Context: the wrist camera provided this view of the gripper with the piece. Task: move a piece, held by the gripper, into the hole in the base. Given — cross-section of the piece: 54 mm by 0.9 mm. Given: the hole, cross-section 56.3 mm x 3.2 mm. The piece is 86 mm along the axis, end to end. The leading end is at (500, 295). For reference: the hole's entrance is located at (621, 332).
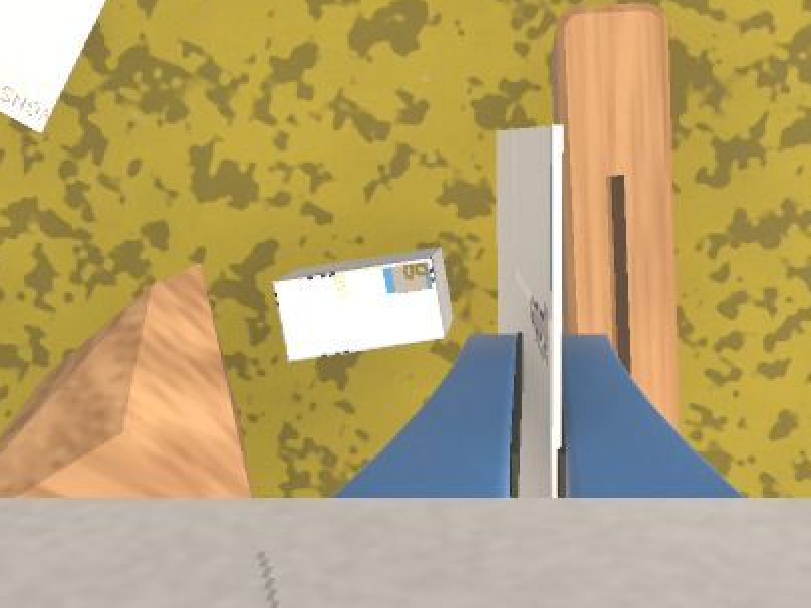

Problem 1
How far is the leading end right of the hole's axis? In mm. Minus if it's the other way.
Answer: -21.3
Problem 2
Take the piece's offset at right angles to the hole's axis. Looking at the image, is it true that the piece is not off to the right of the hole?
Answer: Yes
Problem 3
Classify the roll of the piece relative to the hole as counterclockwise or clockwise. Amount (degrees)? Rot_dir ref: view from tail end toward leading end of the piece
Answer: clockwise, 3 deg
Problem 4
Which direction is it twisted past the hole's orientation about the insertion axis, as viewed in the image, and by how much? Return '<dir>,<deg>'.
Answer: clockwise,3
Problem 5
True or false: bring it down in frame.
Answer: True
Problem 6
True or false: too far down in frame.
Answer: False
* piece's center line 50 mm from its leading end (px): (524, 353)
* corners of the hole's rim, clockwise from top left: (606, 175), (624, 174), (635, 482), (618, 483)
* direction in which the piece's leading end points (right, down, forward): [-0.09, -0.17, 0.98]
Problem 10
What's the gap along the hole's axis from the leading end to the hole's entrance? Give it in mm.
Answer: Hard to tell when looking along the axis: about 0 to 20 mm. A side view would help.
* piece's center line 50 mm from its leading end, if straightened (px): (487, 350)
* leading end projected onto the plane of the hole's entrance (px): (502, 285)
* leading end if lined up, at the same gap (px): (627, 345)
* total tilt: 5 deg
